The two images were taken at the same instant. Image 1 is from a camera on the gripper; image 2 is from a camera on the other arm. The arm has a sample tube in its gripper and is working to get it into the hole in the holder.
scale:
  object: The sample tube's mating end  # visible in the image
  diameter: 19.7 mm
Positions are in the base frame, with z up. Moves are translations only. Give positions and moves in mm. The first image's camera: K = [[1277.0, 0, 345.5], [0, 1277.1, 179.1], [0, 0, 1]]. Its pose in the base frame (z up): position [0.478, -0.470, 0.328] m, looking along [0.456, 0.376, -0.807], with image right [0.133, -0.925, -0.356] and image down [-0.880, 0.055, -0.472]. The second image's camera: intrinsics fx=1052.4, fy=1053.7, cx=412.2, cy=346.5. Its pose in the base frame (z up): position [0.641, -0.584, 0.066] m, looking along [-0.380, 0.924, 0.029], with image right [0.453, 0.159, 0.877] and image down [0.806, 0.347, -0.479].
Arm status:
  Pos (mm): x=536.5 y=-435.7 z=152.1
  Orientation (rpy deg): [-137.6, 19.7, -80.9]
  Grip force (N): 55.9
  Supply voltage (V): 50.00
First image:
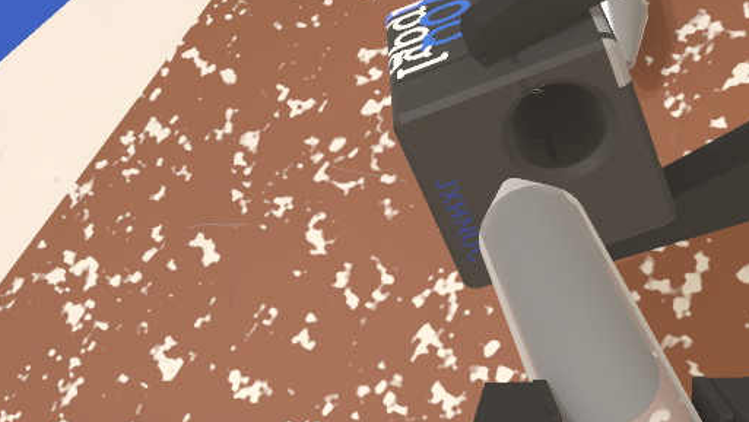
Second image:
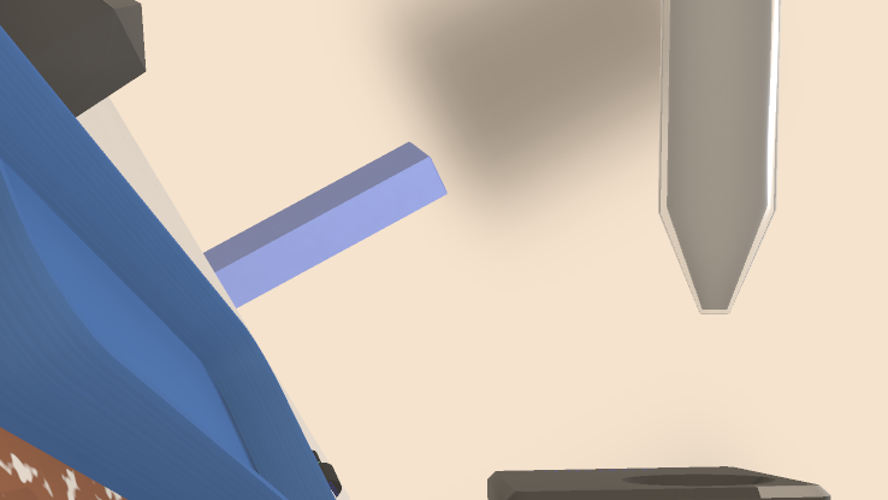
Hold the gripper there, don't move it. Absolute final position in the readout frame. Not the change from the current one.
x=536.5 y=-435.7 z=152.1
